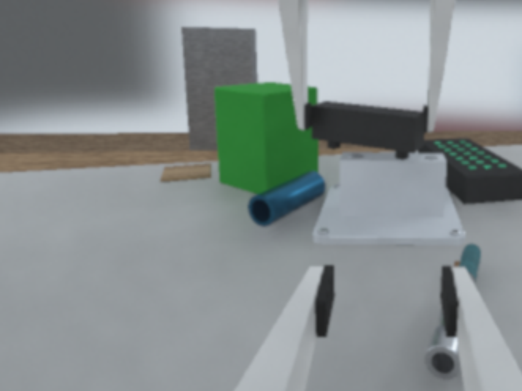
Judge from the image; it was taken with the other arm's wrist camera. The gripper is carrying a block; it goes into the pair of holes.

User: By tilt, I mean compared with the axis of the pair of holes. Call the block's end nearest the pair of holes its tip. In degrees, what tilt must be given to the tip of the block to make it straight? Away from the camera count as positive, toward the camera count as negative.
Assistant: -3°
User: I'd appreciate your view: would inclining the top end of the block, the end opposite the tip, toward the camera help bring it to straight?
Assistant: No
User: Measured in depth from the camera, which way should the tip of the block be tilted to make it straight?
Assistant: Toward the camera
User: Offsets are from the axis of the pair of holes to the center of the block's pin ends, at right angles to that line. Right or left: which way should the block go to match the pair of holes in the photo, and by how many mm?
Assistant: Right, 15 mm
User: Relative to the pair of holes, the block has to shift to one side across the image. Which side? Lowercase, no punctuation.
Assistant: right
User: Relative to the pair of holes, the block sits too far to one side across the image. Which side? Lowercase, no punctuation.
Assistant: left
